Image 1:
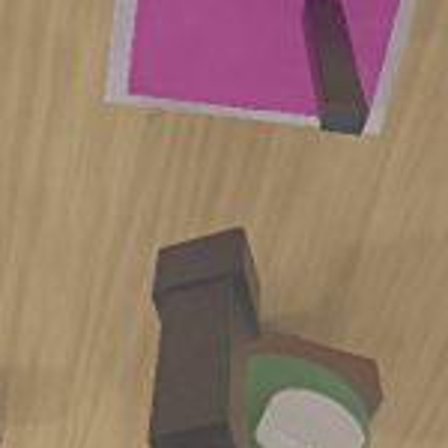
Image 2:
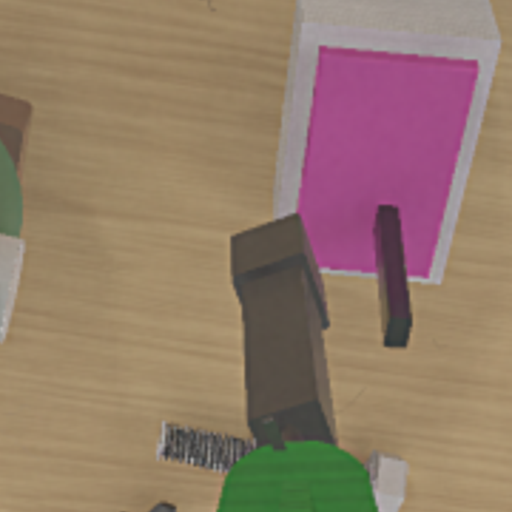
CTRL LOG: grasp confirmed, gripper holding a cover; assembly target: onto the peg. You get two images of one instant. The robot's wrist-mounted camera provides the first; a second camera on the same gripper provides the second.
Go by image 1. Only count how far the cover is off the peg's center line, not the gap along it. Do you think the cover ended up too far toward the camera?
No
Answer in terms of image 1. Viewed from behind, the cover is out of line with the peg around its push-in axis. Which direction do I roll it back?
Clockwise
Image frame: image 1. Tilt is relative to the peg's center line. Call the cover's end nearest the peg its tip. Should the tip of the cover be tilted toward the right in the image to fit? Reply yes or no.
no
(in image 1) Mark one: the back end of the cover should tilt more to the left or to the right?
right
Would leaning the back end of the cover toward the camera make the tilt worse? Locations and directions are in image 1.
Yes
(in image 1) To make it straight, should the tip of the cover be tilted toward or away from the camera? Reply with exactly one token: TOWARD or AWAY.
TOWARD
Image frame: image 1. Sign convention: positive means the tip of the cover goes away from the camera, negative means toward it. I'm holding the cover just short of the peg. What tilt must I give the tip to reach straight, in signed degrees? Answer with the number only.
-4
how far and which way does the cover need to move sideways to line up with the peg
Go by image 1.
23 mm right
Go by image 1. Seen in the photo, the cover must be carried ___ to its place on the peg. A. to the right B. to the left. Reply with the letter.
A
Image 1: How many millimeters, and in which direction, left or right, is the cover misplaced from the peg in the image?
23 mm, left
